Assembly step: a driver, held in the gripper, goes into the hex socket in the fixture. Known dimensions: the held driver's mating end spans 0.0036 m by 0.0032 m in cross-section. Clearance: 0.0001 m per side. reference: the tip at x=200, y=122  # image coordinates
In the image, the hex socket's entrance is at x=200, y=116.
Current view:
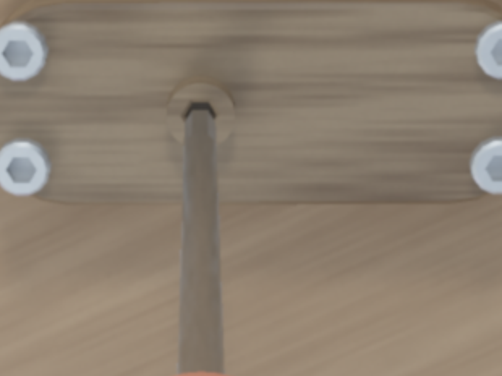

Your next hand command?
It's lined up and straight, so guide it straight in.
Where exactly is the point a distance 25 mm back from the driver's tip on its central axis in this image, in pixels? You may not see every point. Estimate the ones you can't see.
x=200, y=193
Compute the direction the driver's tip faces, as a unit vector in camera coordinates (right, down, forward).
[-0.01, -0.25, 0.97]
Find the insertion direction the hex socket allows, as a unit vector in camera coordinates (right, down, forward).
[-0.01, -0.25, 0.97]
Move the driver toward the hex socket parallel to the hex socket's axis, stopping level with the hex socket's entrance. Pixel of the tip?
x=200, y=116
